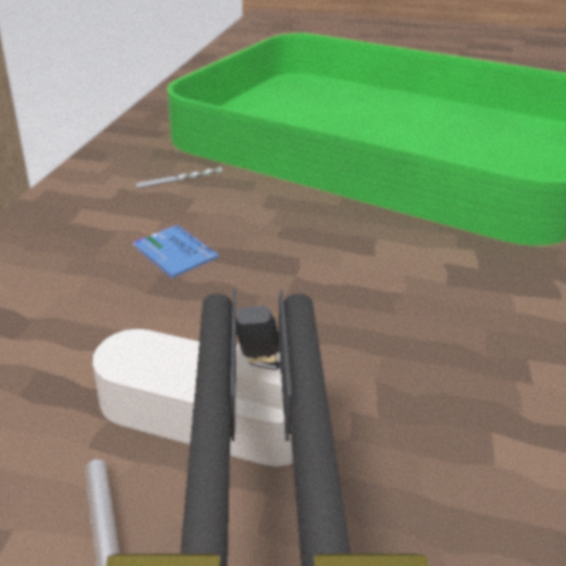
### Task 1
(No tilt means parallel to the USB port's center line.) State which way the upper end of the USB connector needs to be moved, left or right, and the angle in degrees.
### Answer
Right, 6 degrees

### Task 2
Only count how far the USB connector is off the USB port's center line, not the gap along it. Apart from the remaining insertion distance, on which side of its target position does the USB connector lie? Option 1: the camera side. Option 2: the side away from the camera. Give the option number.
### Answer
1

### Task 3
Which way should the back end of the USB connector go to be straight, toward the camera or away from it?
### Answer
Away from the camera, by 21°.

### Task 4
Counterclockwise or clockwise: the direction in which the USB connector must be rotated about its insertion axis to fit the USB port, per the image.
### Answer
clockwise

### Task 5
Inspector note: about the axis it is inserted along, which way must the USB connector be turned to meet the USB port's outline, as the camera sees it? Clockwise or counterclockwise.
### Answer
clockwise
